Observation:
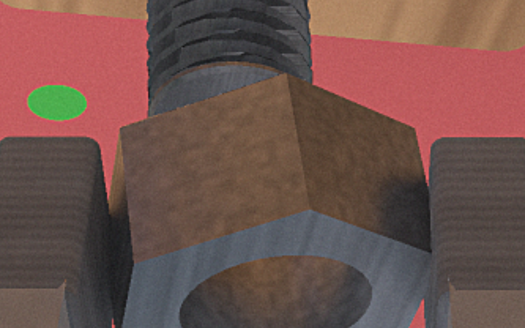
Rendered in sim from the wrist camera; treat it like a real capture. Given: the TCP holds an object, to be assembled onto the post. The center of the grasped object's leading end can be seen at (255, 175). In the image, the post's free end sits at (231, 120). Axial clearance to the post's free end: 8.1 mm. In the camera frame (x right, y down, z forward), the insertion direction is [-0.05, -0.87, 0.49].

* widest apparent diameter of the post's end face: 156 px
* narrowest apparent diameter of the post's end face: 93 px
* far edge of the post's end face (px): (233, 165)
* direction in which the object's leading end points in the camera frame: [-0.14, -0.86, 0.49]
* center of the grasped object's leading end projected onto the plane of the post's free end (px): (252, 102)
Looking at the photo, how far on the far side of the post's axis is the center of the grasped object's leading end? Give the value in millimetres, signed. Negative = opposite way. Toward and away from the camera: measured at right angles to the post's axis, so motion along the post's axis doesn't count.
-2.8
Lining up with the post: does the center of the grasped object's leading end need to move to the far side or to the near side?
far side
